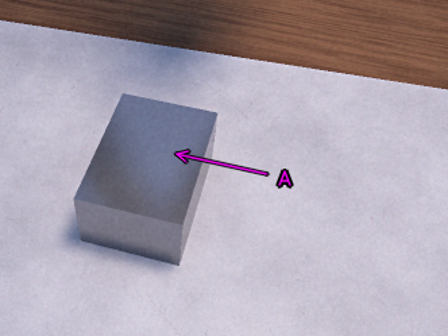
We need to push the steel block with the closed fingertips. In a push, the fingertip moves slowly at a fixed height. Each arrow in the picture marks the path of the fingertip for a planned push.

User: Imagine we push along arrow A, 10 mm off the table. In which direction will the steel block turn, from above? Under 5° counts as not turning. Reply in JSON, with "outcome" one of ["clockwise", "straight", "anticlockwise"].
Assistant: {"outcome": "anticlockwise"}
